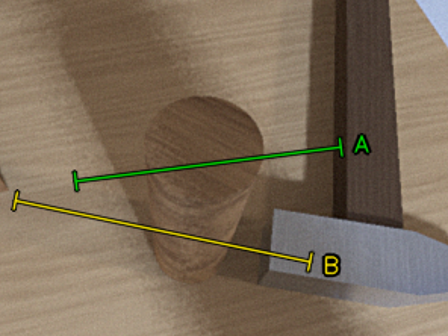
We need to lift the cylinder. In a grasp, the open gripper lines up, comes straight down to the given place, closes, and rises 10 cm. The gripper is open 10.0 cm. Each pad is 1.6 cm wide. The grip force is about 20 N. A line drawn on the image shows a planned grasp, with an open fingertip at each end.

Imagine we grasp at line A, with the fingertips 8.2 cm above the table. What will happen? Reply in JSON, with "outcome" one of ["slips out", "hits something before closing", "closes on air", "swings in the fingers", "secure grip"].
{"outcome": "secure grip"}
